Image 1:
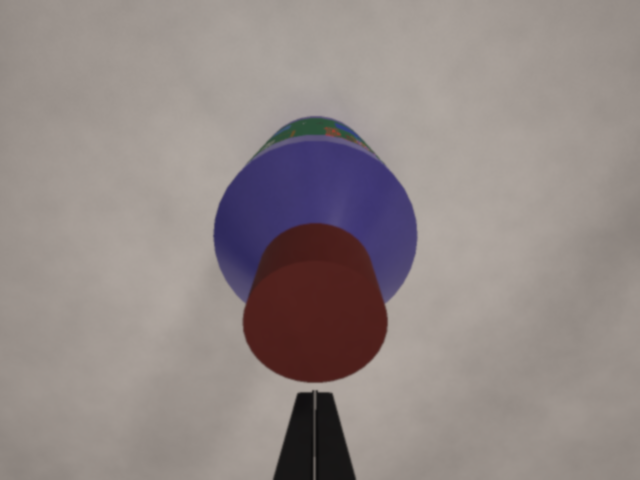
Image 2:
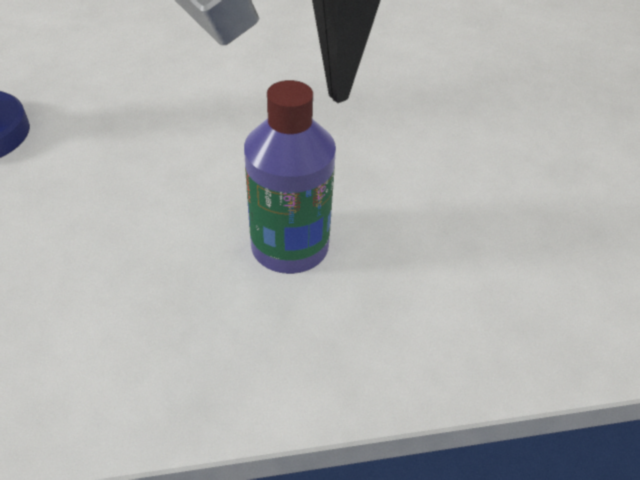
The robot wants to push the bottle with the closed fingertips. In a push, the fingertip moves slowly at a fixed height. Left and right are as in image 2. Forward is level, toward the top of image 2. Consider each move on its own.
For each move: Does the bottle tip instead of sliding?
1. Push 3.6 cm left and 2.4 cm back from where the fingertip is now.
Yes.
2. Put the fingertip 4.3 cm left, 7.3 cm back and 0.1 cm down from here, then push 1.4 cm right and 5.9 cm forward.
Yes.
